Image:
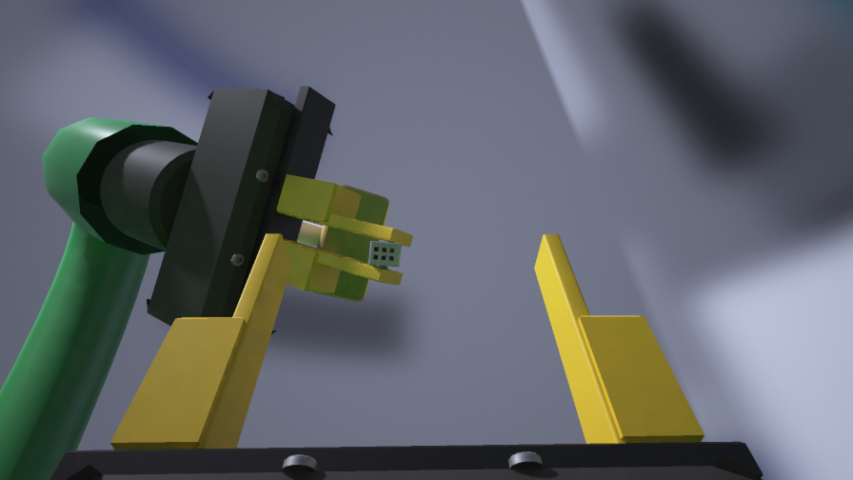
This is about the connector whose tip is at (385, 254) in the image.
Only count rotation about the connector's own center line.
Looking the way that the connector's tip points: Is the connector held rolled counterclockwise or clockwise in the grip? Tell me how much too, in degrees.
Clockwise, 10.3°

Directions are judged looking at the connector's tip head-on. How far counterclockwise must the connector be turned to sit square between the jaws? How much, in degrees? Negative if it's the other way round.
-10.3

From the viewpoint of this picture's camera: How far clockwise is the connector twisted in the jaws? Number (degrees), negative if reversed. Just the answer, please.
-10.3

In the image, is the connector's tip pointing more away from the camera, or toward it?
Toward
